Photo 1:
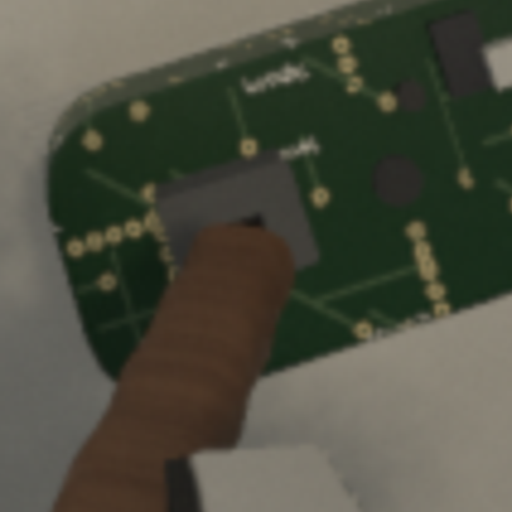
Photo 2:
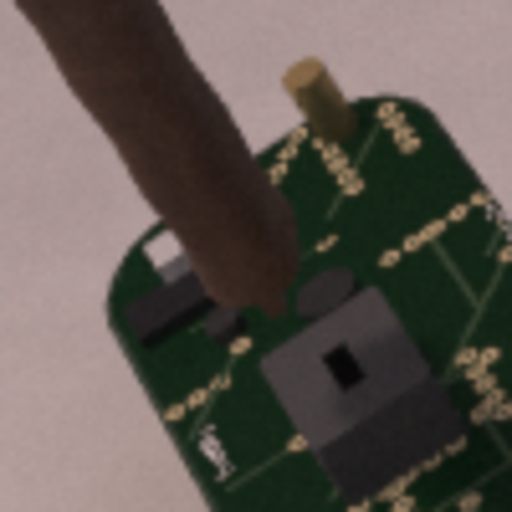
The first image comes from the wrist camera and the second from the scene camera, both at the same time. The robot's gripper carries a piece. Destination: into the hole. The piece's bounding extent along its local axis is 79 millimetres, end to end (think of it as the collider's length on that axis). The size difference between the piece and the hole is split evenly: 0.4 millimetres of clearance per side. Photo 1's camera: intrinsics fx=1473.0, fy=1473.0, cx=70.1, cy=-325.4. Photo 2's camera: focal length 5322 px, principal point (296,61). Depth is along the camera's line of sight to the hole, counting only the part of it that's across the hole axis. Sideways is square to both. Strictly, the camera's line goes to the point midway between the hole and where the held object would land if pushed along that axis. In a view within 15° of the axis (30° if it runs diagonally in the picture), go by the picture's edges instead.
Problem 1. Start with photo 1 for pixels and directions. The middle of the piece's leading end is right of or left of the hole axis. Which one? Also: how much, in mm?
right, 1 mm
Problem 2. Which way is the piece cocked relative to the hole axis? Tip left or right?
right
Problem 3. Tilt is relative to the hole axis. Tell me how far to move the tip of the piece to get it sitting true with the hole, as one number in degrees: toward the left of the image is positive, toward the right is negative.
18°
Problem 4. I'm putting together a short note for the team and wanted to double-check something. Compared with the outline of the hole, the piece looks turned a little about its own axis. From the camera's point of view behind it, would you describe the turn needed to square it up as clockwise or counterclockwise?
Counterclockwise
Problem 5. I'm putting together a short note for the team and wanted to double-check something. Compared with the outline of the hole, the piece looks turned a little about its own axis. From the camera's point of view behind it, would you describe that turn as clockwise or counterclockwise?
Clockwise
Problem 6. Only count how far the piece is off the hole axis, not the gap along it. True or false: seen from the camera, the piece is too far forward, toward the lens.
True
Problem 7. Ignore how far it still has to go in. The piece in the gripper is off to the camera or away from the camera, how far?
To the camera, 1 mm.
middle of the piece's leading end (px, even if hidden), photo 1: (251,244)
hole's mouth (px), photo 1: (237,231)
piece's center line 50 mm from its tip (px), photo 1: (151,471)
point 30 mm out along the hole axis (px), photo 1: (274,308)
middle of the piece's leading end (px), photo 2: (275,289)
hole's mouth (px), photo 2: (343,367)
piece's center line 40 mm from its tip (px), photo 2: (109,36)
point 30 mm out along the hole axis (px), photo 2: (181,129)
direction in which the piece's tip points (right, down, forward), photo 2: [0.34, 0.55, 0.76]
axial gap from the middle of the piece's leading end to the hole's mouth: 10 mm
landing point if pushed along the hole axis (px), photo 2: (331,370)
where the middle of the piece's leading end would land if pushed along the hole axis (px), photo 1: (240,220)
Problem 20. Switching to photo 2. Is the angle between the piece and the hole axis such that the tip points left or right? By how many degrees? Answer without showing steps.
left, 1°
